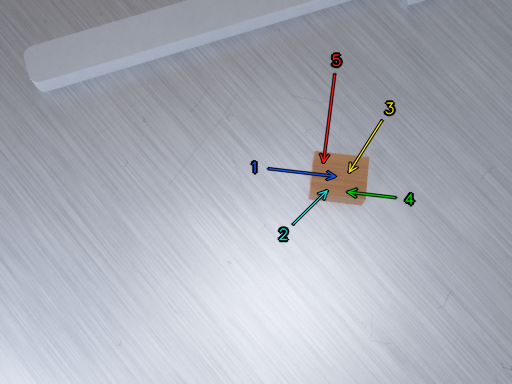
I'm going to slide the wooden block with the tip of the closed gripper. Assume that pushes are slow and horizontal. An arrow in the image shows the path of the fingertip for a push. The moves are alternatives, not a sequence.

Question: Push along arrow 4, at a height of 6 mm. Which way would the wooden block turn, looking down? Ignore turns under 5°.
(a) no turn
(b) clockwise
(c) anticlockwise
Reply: b

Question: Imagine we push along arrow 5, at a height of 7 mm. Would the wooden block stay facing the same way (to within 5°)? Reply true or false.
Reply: false
